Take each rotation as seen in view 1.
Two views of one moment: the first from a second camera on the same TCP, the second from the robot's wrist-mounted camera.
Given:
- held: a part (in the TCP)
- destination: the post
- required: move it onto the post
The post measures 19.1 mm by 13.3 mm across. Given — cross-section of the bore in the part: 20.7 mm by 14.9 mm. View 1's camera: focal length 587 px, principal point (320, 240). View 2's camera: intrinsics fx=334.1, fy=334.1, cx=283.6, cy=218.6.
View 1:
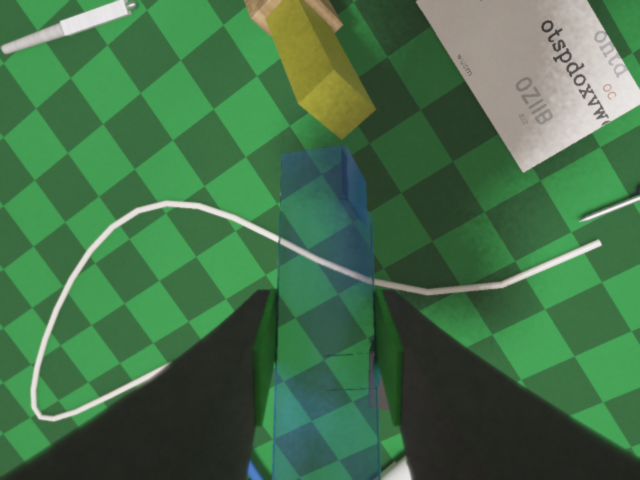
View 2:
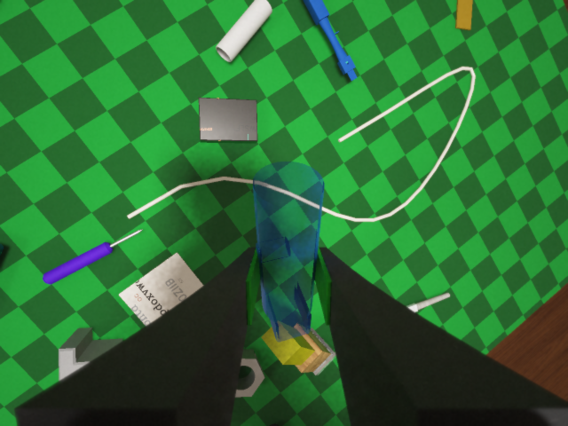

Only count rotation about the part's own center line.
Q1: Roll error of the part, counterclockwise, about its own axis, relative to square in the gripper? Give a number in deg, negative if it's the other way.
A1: 17

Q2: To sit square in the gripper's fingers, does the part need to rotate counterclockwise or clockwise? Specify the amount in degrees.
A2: Clockwise, 17°
